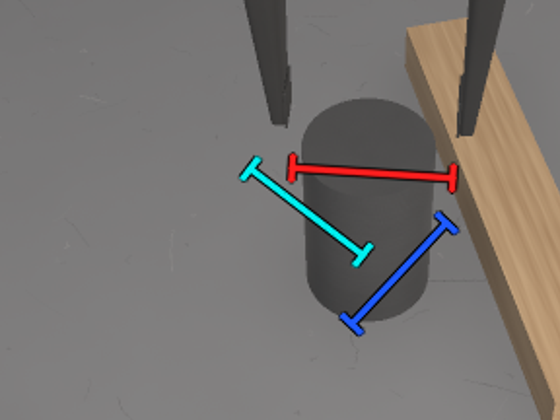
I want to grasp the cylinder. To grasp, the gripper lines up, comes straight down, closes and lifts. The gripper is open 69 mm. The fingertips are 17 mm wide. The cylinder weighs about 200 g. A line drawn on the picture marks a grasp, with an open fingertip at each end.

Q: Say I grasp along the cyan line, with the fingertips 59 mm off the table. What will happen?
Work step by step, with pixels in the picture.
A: Open fingertips: (250, 168) and (362, 255)
Way in: clear.
The fingers overlap it by 28 mm from their tips.
They meet a corner or a slope.
That's too steep for friction to hold.
Answer: It slips out as the fingers close.
